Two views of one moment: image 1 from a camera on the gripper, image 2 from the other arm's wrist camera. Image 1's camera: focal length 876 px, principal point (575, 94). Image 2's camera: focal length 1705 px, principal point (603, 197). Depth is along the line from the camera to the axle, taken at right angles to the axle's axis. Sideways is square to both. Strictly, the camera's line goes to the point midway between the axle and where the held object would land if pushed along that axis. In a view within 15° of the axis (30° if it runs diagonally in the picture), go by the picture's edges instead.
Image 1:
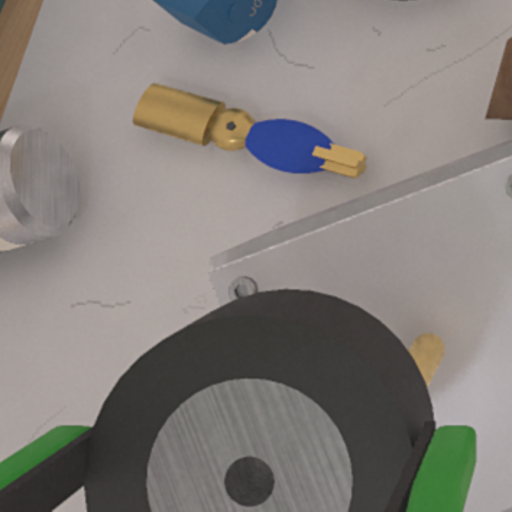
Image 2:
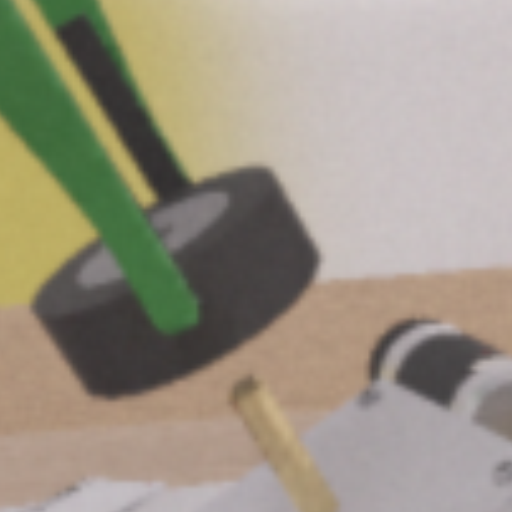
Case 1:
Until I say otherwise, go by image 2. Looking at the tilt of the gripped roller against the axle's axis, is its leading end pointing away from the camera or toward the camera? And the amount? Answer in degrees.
0 degrees
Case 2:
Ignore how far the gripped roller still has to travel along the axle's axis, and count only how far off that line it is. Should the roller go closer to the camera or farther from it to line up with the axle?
Closer
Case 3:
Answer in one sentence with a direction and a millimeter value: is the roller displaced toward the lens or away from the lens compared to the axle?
It is displaced 15 mm away from the lens.
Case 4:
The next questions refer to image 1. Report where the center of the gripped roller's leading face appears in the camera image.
(291, 433)
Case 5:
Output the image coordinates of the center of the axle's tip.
(399, 398)
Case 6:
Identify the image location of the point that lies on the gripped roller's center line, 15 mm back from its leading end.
(253, 476)
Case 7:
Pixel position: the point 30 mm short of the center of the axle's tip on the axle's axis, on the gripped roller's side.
(350, 482)
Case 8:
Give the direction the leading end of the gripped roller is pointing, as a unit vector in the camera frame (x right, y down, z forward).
[0.01, 0.00, 1.00]
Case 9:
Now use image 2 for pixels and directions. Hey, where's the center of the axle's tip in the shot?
(242, 383)
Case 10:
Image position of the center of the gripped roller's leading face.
(205, 321)
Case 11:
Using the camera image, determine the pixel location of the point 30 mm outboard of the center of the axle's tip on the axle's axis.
(144, 225)
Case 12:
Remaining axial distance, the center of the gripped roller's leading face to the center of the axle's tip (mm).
7 mm
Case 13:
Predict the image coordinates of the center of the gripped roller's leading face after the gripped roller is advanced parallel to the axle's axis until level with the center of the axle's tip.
(227, 356)
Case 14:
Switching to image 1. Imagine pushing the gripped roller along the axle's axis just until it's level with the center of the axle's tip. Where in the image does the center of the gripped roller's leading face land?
(306, 415)
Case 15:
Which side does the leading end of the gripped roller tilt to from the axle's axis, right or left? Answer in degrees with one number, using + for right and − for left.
0
